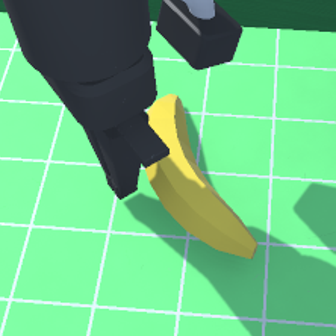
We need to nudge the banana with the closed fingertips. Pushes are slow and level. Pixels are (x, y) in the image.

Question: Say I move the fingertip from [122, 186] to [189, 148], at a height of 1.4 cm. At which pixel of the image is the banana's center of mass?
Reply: [182, 172]

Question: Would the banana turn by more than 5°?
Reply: Yes
